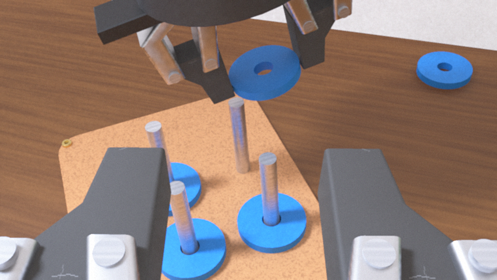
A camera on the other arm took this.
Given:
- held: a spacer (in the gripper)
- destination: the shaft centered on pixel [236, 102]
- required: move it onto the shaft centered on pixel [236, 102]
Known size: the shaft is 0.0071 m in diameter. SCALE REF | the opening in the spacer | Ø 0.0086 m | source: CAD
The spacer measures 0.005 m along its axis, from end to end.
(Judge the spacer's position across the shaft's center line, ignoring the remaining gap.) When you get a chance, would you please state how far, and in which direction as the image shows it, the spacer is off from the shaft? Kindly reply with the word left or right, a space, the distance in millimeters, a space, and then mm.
right 13.9 mm
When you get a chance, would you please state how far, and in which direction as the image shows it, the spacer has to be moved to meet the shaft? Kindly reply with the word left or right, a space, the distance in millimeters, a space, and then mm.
left 13.9 mm
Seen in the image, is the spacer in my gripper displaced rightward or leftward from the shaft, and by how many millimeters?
Rightward, 13.9 mm
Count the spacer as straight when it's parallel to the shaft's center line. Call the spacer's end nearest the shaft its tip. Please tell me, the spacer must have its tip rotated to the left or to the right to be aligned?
To the left.
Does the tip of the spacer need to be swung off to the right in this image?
No.
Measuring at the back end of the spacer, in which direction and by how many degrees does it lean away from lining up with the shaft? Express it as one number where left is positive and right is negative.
+10°
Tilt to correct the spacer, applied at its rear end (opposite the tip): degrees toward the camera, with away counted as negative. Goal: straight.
-2°
